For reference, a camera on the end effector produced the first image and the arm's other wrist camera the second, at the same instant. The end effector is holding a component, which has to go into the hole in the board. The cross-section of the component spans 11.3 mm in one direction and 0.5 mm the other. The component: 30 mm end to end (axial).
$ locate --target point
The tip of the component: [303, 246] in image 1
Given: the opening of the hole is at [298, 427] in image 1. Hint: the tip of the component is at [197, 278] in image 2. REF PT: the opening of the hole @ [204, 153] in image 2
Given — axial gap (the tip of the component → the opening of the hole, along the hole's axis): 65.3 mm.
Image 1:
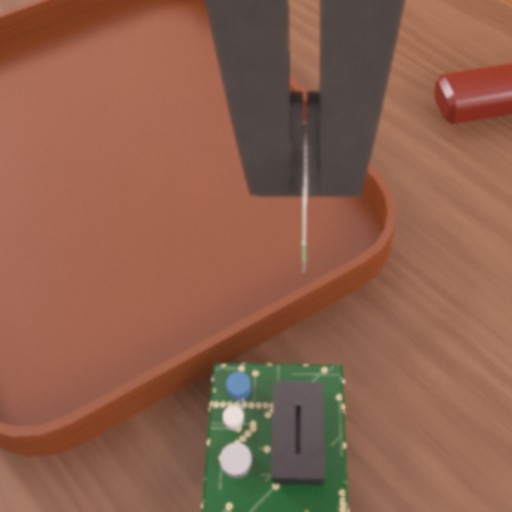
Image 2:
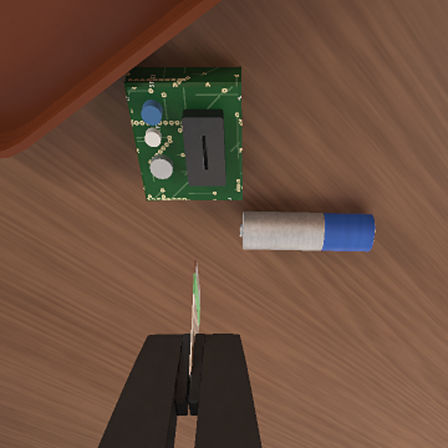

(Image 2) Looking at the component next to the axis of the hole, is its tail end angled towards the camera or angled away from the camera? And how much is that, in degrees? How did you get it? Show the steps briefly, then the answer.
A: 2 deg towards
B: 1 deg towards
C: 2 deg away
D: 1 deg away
Tip at [197, 278]
10 mm back along its center line: [196, 311]
If it were straight, that would be at [195, 310]
The difference has a component of 1.0 px away from the camera
At about 3.08 px/mm, that's 1.0 / 3.08 = 0.3 mm
Its tail end leans asin(0.3 / 10) = 2° that way, so its tip points towards the camera
Final answer: C
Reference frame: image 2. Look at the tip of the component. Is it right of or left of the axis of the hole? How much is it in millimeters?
Right, 0.4 mm
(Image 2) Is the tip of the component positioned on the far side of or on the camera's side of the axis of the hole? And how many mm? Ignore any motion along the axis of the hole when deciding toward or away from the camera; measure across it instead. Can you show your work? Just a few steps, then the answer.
Image 2: tip at [197, 278], hole at [204, 153]
Image 1: tip at [303, 246], hole at [298, 427]
Let g be the gap along the axis, d the offset away from image 2's camera, and s the offset to the right in image 2
s ≈ 0.4 mm
In image 2 it looks 26.4 mm out along the axis: 0.53 g + 0.85 d = 26.4
In image 1 it looks 32.0 mm out along the axis: 0.36 g - 0.92 d - 0.15 s = 32.0
Solving: g = 64.9 mm, d = -9.4 mm
Final answer: Camera's side, 9.4 mm
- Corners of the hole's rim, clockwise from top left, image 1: [296, 404], [300, 404], [300, 452], [296, 452]
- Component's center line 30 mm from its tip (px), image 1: [305, 149]
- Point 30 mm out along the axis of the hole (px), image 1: [296, 374]
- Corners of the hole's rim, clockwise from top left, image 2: [202, 136], [205, 136], [207, 170], [204, 170]
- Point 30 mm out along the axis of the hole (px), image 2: [200, 213]
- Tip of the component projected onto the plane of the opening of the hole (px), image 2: [208, 125]
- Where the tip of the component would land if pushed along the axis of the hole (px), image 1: [304, 391]
